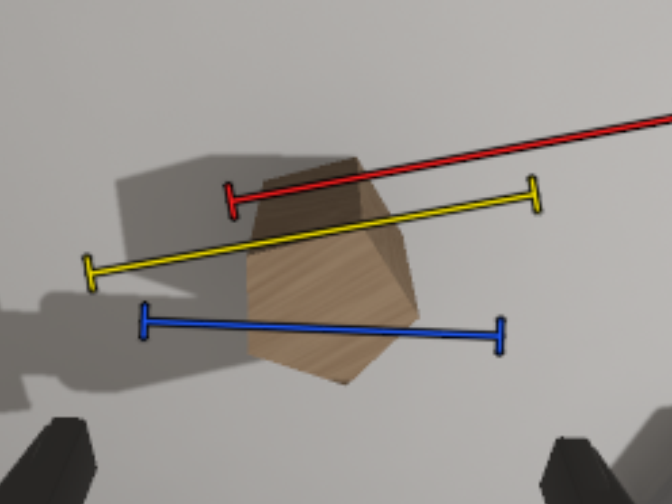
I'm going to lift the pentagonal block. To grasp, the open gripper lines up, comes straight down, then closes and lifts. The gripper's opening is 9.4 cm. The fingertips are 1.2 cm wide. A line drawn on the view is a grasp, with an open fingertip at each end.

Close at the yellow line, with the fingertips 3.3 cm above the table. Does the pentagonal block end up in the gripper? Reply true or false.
true
